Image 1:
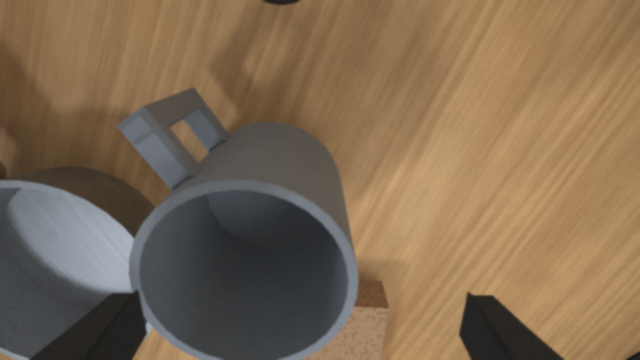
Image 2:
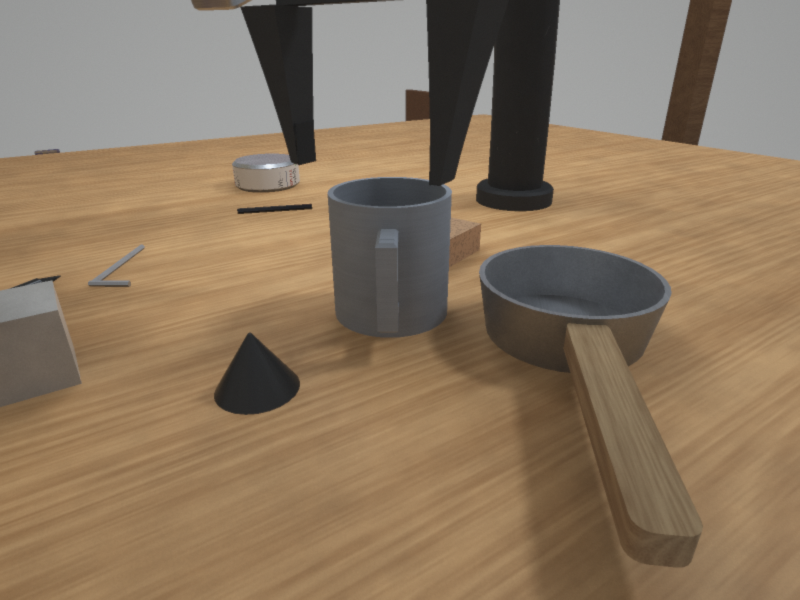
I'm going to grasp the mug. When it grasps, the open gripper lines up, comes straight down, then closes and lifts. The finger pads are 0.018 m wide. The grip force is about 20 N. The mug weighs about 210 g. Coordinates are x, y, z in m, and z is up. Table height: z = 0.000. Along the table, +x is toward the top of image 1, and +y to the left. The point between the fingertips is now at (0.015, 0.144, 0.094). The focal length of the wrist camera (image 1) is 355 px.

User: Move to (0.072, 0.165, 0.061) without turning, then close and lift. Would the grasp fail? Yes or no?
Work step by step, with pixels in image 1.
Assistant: Open fingertips: (97, 120) and (392, 124)
Their height above the table: 0.061 m
Way in: clear.
The fingers overlap it by 0.012 m from their tips.
Width at the pads: 0.015 m
Once gripped, the pads press on it head-on.
Weight: about 210 g
Center of mass: (256, 210), 0.055 m horizontally from the middle of where it's gripped
The pads can hold that.
Answer: No
